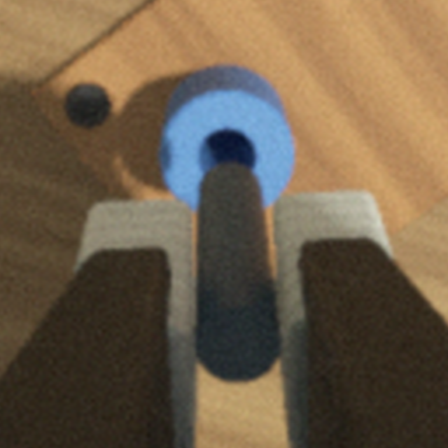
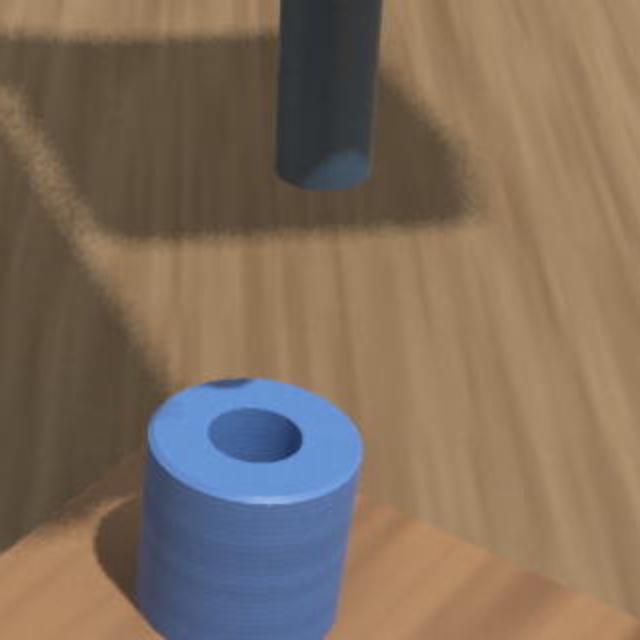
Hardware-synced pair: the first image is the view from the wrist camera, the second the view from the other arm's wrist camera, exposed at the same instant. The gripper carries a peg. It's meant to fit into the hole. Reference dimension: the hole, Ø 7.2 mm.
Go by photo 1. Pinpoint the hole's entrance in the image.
[227, 157]
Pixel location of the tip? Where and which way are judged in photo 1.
[230, 193]
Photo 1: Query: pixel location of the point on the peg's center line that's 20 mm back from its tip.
[235, 283]
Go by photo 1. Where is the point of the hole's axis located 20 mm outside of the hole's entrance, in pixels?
[230, 210]
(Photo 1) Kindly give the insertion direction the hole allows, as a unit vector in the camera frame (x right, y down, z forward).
[-0.04, -0.21, 0.98]
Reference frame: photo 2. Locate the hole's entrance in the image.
[255, 435]
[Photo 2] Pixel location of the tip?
[322, 166]
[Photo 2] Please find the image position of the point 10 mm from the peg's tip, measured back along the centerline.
[329, 33]
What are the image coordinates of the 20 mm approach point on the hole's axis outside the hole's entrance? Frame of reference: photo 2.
[283, 202]
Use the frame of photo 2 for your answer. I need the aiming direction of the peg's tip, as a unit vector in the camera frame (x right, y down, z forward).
[0.07, 0.78, 0.62]
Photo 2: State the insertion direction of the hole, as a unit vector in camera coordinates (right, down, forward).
[0.00, 0.80, 0.60]
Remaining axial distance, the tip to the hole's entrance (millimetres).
22.4 mm
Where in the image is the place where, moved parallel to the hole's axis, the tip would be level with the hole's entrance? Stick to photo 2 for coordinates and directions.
[288, 430]
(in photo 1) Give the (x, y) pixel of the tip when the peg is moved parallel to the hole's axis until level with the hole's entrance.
[226, 135]
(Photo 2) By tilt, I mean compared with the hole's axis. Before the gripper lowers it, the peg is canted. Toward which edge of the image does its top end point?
Left
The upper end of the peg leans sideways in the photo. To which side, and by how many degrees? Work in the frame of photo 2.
Left, 4°
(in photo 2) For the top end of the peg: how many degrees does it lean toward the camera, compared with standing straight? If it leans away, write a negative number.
+2°
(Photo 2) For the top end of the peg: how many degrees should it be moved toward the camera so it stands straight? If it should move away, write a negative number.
-2°
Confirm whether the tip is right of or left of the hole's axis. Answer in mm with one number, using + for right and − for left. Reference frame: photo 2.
2.4
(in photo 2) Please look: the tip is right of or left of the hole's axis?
right
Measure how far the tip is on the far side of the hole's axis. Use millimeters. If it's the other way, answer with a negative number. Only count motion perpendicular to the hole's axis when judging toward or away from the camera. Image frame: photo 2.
1.1
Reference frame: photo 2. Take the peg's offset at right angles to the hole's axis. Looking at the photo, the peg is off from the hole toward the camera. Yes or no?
No
